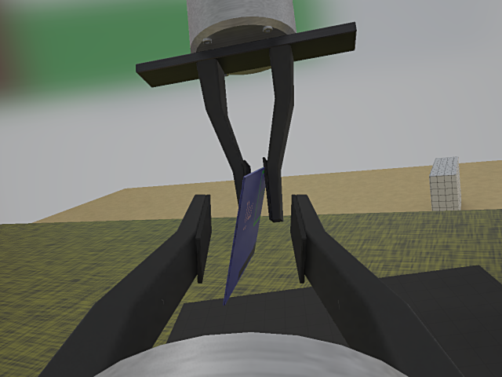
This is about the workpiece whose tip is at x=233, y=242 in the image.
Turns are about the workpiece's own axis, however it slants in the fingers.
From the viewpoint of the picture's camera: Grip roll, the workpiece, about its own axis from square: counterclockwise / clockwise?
Clockwise
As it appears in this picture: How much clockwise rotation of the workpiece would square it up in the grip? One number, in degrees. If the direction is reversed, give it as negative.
-18
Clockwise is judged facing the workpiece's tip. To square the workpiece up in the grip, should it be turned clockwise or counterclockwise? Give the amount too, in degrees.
Counterclockwise, 18 deg
